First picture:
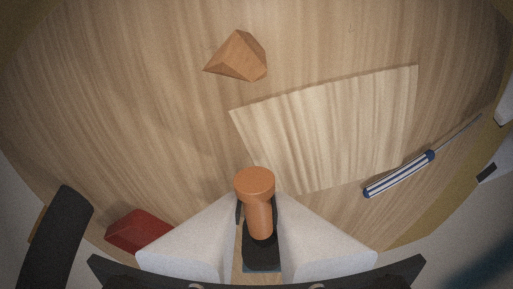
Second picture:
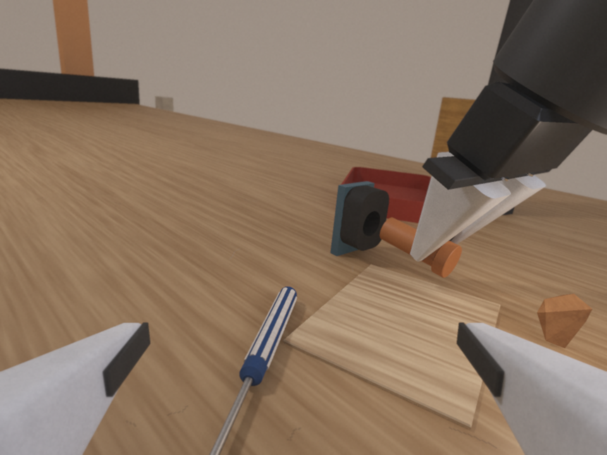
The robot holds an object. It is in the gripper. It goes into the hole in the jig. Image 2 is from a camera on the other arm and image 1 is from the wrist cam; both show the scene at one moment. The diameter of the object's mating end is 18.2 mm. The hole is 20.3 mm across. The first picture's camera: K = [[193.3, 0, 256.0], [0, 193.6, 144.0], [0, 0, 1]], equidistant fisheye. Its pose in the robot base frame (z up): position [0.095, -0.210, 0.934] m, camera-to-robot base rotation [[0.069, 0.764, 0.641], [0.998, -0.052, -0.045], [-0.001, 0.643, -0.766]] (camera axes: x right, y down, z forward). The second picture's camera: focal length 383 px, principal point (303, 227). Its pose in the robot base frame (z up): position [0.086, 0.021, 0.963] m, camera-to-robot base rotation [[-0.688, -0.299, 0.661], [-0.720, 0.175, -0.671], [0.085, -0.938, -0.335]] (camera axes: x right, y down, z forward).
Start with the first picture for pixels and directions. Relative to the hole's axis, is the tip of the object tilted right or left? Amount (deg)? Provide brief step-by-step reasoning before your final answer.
Tip at (260, 229)
50 mm back along its center line: (254, 182)
If it were straight, that would be at (259, 191)
The difference has a component of 5.9 px left
At about 1.78 px/mm, that's 5.9 / 1.78 = 3.3 mm
Its back end leans asin(3.3 / 50) = 4° that way, so its tip points right
So: Right, 4 deg

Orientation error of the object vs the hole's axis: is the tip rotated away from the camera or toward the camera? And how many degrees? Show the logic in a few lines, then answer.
Tip at (260, 229)
50 mm back along its center line: (254, 182)
If it were straight, that would be at (259, 191)
The difference has a component of 9.8 px away from the camera
At about 1.4 px/mm, that's 9.8 / 1.4 = 7.0 mm
Its back end leans asin(7.0 / 50) = 8° that way, so its tip points toward the camera
So: Toward, 8 deg
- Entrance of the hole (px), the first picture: (264, 236)
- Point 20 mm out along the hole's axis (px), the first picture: (264, 225)
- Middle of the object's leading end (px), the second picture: (387, 228)
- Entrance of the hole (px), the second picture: (371, 223)
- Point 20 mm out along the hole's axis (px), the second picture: (393, 232)
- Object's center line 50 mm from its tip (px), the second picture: (448, 260)
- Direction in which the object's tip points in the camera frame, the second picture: [-0.69, -0.42, 0.59]
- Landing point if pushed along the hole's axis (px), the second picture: (373, 223)
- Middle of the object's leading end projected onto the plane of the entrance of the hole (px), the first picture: (261, 236)

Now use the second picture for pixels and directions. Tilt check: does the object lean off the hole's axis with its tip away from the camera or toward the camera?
Toward

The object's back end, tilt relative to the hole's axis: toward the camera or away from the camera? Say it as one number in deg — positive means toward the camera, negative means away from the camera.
-6
